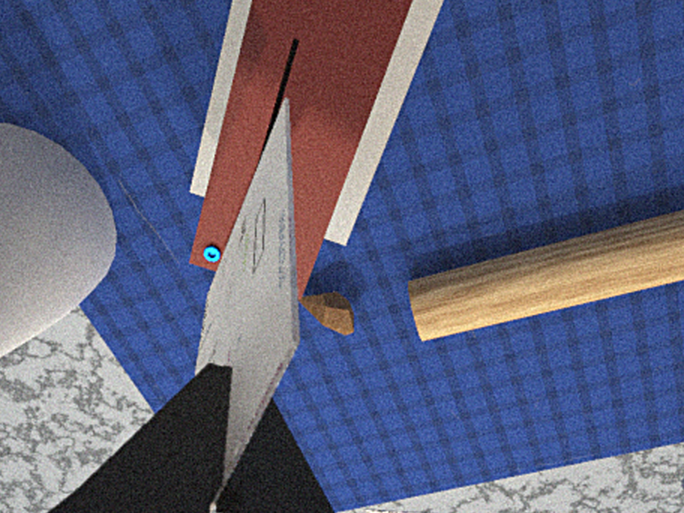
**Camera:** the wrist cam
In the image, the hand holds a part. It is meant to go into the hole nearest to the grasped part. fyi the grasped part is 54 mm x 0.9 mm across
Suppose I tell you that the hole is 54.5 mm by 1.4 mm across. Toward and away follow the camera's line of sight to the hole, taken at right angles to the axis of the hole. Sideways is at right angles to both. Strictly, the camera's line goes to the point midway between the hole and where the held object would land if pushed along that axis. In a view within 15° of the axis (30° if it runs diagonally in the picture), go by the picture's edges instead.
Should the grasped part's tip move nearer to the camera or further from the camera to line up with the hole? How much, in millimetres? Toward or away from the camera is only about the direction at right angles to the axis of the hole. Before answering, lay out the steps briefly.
Leading end at [244, 206], hole at [263, 154]
Gap along the axis ≈ 11.7 mm
Pushed straight in, it lands at [252, 187]
Its miss has a component of 34.5 px further from the camera
Scale that way ≈ 3.81 px/mm
Offset = 34.5 / 3.81 = 9.1 mm
Answer: 9.1 mm nearer

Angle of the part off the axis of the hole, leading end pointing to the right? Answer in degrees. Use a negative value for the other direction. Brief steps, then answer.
Leading end at [244, 206]
50 mm back along its center line: [232, 331]
If it were straight, that would be at [193, 322]
The difference has a component of 39.8 px to the right
At about 5.83 px/mm, that's 39.8 / 5.83 = 6.8 mm
Its rear end leans asin(6.8 / 50) = 8° that way, so its leading end points to the left
Answer: -8

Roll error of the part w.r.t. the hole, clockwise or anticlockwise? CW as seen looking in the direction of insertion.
Clockwise

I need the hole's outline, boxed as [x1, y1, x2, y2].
[234, 42, 298, 246]

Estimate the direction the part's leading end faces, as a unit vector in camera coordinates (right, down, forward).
[-0.07, -0.61, 0.79]

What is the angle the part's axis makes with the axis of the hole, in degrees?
8
